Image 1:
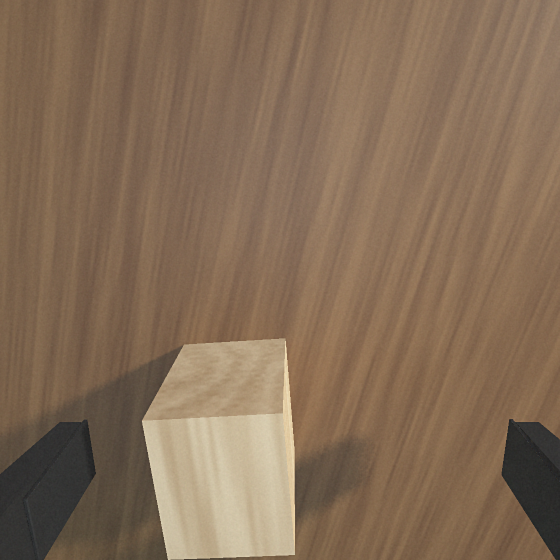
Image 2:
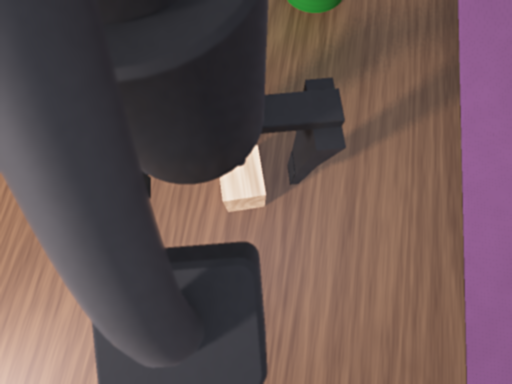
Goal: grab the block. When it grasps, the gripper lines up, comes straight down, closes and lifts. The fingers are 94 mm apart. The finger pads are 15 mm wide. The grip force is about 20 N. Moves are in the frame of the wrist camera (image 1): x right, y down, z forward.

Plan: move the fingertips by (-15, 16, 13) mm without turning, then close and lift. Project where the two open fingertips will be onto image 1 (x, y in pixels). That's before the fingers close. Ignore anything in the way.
(56, 487) and (420, 489)

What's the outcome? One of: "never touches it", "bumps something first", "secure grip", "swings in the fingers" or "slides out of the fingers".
secure grip
